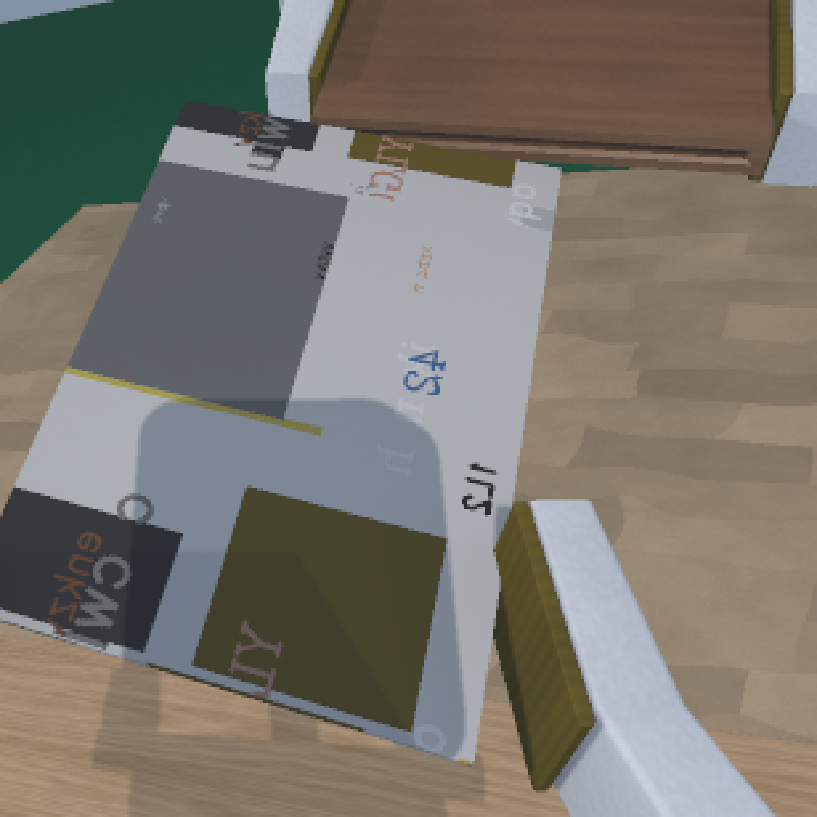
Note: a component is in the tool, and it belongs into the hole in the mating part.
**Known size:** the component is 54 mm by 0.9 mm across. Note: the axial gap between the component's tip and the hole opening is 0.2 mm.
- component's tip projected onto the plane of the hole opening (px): (366, 133)
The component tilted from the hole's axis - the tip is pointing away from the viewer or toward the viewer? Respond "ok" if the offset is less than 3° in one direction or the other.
ok
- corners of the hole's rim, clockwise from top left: (332, 130), (740, 153), (737, 161), (333, 137)
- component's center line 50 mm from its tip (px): (285, 406)
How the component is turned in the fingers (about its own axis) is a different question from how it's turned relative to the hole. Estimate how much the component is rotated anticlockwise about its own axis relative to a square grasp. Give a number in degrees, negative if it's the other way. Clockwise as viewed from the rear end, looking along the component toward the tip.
1
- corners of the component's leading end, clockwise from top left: (195, 100), (551, 165), (549, 170), (194, 105)
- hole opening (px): (523, 144)
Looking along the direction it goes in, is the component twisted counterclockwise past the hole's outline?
No.
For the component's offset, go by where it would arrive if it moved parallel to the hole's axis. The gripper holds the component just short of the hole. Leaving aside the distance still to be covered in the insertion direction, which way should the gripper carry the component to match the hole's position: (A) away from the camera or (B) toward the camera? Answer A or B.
B
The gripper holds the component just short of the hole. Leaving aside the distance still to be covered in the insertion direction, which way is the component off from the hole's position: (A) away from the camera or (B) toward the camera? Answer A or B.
A
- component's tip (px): (366, 134)
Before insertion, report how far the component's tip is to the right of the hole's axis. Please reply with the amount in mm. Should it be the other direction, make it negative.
-21.2
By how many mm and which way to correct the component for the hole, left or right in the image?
21.2 mm right
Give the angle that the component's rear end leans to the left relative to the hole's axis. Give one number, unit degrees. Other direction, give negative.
0
